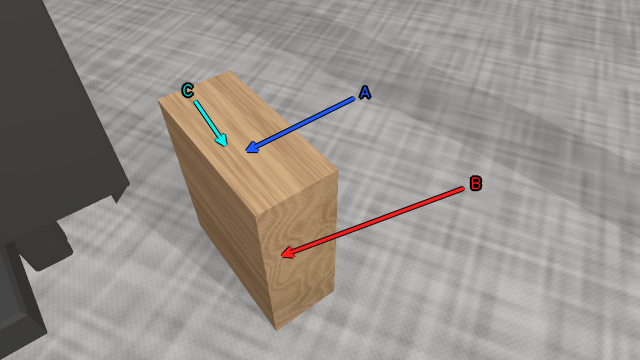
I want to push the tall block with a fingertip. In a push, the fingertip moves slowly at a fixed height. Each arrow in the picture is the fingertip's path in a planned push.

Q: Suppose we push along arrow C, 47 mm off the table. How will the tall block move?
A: It slides along with almost no turn.

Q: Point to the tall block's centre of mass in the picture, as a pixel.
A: [253, 203]
